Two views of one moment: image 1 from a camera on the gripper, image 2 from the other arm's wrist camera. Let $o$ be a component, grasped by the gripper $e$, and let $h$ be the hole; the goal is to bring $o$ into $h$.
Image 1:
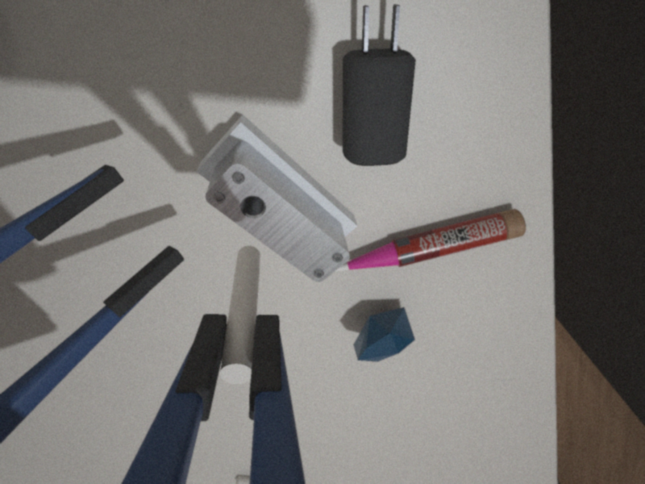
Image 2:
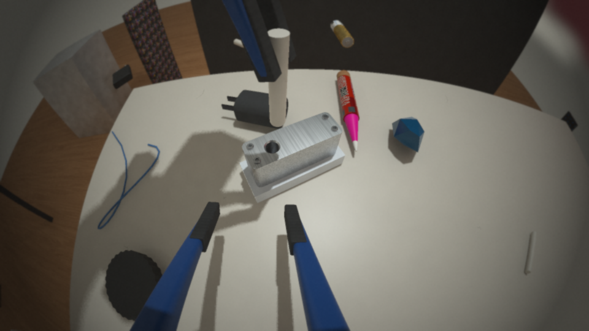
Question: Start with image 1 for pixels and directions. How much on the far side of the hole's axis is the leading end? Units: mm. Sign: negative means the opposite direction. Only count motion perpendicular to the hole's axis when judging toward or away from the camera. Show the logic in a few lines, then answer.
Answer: Image 1: leading end at (249, 253), hole at (253, 207)
Image 2: leading end at (277, 121), hole at (272, 146)
Let g be the gap along the axis, d the offset away from image 1's camera, and s the offset to the right in image 1
s ≈ 0.5 mm
In image 1 it looks 18.4 mm out along the axis: 0.48 g + 0.88 d = 18.4
In image 2 it looks 14.3 mm out along the axis: 0.58 g - 0.47 d + 0.66 s = 14.3
Solving: g = 28.5 mm, d = 5.4 mm
So: 5.4

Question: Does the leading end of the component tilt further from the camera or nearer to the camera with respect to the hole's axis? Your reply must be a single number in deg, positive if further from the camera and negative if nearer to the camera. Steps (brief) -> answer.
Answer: Leading end at (249, 253)
50 mm back along its center line: (238, 357)
If it were straight, that would be at (238, 352)
The difference has a component of 5.2 px further from the camera
At about 2.35 px/mm, that's 5.2 / 2.35 = 2.2 mm
Its tail end leans asin(2.2 / 50) = 3° that way, so its leading end points nearer to the camera
So: -3
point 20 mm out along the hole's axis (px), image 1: (250, 230)
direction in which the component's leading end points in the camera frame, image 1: [-0.08, -0.58, 0.81]
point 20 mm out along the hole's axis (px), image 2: (270, 128)
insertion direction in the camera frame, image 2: [-0.02, 0.51, 0.86]
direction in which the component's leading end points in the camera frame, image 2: [-0.06, 0.49, 0.87]
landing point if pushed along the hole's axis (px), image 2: (279, 149)
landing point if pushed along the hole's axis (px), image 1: (253, 218)
